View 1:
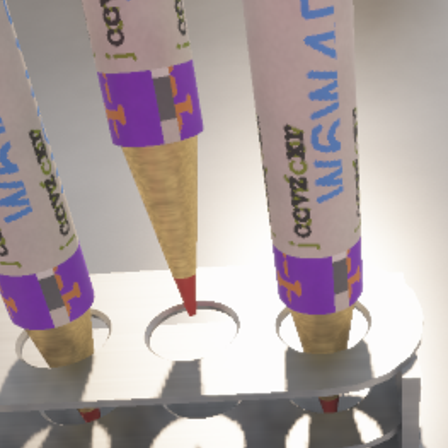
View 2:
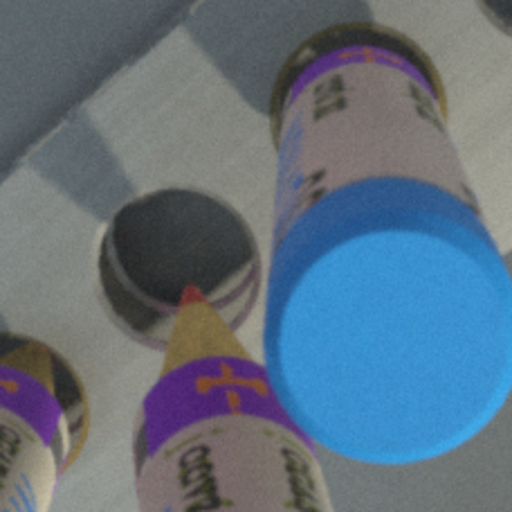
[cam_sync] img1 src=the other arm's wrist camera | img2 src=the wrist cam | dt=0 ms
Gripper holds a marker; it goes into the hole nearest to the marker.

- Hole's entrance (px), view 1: [192, 329]
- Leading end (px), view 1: [192, 314]
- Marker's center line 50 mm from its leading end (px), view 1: [137, 24]
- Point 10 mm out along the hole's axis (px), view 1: [182, 284]
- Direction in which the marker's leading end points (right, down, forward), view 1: [0.10, 0.89, 0.44]
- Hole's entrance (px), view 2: [175, 270]
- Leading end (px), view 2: [191, 291]
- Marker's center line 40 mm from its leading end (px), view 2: [227, 475]
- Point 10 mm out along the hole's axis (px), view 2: [168, 295]
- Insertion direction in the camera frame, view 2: [0.00, -0.44, 0.90]
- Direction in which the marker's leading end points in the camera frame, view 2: [-0.13, -0.54, 0.83]
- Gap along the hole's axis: 1.5 mm
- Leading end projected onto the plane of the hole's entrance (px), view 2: [192, 288]
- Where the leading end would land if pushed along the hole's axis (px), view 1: [193, 320]
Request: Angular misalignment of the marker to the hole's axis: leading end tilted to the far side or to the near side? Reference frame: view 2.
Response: Near side
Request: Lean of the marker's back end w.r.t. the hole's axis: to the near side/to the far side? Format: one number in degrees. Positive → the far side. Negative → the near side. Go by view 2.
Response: 4
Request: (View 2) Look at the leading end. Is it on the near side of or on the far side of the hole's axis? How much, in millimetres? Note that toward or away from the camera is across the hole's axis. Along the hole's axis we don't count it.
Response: Far side, 1.3 mm
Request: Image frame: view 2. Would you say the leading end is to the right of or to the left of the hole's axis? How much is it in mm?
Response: Right, 2.1 mm
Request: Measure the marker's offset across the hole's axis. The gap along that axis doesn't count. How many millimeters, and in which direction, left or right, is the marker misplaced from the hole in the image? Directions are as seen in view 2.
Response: 2.1 mm, right
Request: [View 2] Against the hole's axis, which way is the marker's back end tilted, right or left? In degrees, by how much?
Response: Right, 9°
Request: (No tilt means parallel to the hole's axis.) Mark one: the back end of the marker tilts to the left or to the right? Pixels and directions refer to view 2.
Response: right
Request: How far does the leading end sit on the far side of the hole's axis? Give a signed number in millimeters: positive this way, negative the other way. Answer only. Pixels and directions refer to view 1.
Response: 2.4
